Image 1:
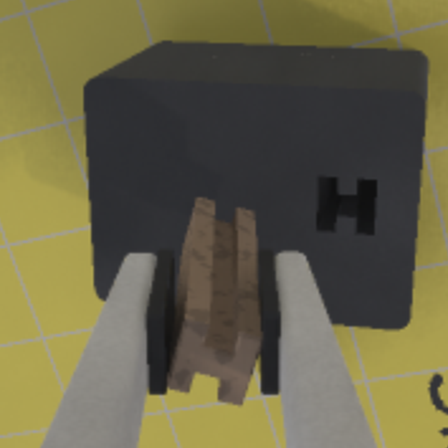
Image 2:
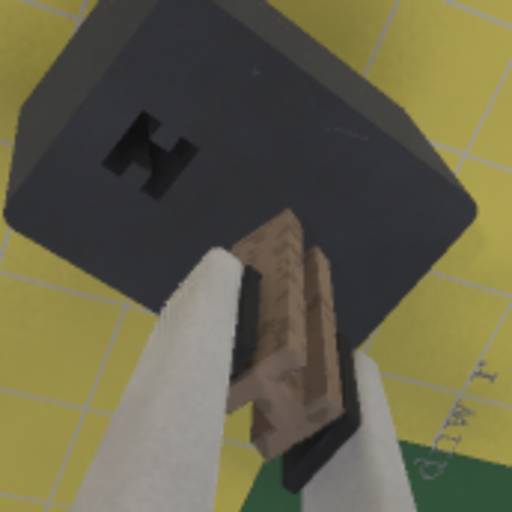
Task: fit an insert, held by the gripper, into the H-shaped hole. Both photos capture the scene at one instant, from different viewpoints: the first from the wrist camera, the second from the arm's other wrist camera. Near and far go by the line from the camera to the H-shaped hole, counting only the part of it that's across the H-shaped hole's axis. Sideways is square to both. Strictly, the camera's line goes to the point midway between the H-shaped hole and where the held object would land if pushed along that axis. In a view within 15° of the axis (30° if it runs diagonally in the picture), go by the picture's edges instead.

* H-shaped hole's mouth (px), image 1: (346, 205)
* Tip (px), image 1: (218, 230)
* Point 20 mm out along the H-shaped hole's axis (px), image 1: (335, 243)
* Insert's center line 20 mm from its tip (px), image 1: (216, 273)
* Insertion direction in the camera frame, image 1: [0.21, -0.33, 0.92]
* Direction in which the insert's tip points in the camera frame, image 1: [-0.01, -0.34, 0.94]
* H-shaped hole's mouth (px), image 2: (150, 156)
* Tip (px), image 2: (280, 253)
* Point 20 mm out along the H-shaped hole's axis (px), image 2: (158, 211)
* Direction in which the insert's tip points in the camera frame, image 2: [-0.01, -0.34, 0.94]
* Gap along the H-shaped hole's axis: 12 mm
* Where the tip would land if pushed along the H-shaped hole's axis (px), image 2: (268, 219)
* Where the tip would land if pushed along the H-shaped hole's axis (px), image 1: (231, 208)
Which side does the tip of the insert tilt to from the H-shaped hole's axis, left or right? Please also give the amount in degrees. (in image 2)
7.8 degrees right
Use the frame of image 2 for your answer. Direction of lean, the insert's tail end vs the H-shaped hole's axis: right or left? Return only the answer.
Left
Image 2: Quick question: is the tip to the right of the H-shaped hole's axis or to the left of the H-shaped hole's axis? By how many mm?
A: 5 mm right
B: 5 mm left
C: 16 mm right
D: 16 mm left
C
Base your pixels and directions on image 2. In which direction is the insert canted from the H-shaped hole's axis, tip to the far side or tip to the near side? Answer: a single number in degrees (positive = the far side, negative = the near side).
9.7
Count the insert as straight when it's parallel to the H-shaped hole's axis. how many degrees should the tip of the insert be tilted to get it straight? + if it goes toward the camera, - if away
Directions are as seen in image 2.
+9.7°
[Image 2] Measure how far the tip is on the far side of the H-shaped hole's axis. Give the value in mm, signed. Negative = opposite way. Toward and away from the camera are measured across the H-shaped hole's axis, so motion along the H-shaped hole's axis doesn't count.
16
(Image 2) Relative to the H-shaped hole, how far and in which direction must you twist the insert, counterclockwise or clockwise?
Twist it 15.7° counterclockwise.
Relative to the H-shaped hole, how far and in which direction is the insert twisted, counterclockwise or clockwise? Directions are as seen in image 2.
It's twisted 15.7° clockwise.
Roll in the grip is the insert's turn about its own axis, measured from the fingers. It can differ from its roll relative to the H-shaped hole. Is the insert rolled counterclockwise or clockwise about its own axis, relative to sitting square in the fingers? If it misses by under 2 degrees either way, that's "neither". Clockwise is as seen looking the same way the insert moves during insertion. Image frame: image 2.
Clockwise
